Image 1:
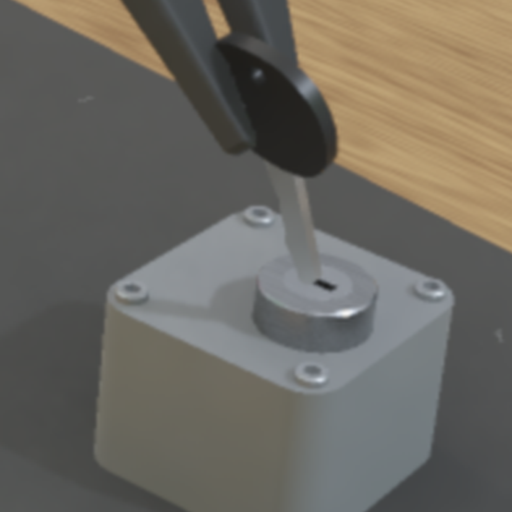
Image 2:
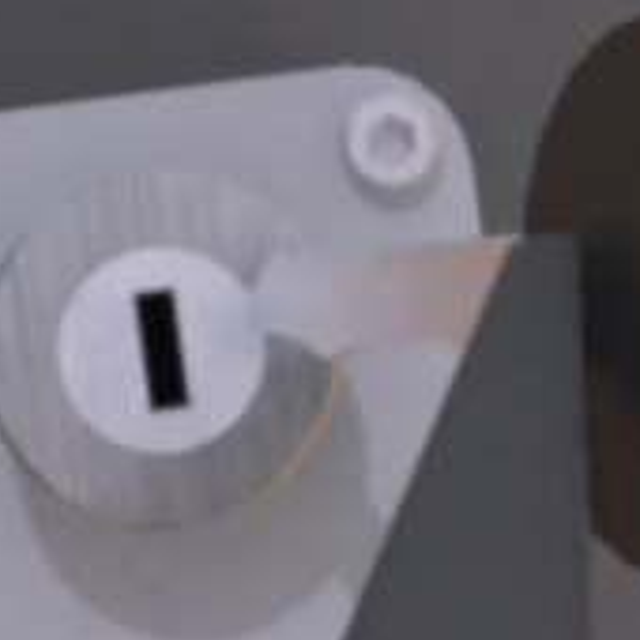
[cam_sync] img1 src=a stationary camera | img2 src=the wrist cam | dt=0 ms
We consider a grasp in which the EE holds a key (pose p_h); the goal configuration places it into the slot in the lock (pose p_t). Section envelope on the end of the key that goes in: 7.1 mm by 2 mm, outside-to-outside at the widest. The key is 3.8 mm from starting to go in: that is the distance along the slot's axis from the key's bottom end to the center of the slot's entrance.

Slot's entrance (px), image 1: (317,282)
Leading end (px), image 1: (306,280)
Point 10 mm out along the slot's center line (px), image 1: (323,236)
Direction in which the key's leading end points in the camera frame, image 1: [0.11, 0.72, 0.68]
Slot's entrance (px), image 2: (161,350)
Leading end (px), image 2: (263,314)
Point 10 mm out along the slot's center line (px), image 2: (168,356)
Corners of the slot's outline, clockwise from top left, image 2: (132,292), (174,286), (191,407), (149,413)
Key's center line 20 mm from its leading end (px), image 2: (429,306)
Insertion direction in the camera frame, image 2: [-0.14, 0.01, 0.99]
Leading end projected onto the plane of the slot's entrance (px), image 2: (258,313)
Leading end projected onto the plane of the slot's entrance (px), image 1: (304,297)

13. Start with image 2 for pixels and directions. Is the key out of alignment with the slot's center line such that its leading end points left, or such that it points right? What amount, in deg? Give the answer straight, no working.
23 degrees left

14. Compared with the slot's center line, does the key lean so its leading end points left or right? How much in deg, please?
23 degrees left

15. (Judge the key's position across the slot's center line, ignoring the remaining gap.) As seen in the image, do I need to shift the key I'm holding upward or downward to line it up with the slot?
downward

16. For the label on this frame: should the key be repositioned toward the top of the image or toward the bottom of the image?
Bottom

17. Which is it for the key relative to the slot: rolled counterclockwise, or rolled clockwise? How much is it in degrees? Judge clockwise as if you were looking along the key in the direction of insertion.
7 degrees clockwise

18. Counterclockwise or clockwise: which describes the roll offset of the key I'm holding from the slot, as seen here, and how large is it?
Clockwise, 7°.

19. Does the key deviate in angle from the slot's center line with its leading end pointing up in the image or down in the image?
Down

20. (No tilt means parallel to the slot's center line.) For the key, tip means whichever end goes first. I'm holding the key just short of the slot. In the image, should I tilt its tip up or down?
Up

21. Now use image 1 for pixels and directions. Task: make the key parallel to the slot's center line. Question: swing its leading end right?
No

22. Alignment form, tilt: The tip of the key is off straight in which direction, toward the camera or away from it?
The tip is off straight by 20° away from the camera.
